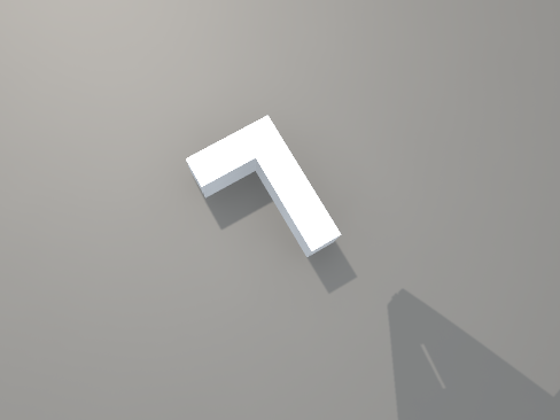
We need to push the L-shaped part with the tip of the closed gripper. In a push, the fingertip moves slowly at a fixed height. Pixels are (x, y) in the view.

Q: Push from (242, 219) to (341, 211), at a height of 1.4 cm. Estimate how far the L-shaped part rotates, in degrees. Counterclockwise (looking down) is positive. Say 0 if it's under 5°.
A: 34
